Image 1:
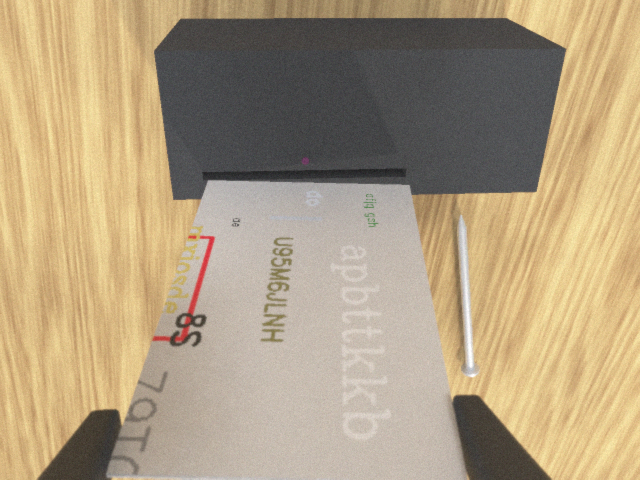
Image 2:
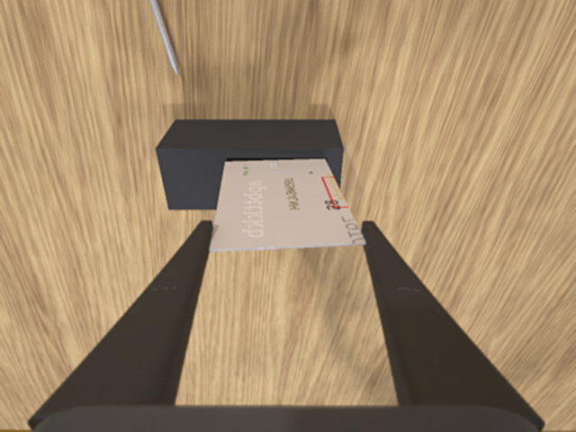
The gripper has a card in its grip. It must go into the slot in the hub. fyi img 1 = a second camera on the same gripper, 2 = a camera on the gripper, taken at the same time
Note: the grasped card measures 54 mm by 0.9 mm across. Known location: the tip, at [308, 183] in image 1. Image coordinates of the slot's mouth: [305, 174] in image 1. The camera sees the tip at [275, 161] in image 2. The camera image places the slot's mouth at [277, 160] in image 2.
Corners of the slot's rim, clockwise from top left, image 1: [202, 172], [406, 168], [405, 176], [202, 180]
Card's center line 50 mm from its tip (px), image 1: [299, 313]
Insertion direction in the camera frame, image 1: [-0.07, -0.49, 0.87]
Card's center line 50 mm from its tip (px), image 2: [281, 201]
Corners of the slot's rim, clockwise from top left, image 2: [226, 157], [327, 157], [327, 162], [226, 162]
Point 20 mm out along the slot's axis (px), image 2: [276, 177]
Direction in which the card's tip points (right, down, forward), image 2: [-0.08, -0.47, 0.88]
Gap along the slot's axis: 3.6 mm
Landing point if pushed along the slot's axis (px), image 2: [275, 158]
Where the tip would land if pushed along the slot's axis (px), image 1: [308, 178]
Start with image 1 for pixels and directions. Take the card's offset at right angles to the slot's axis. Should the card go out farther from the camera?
No
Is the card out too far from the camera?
Yes
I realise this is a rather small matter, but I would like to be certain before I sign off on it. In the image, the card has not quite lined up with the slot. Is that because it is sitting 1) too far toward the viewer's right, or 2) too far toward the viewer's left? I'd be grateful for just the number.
1
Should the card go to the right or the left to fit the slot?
It should go to the left.
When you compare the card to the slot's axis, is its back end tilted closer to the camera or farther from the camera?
Farther
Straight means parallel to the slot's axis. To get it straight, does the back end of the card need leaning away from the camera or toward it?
Toward the camera
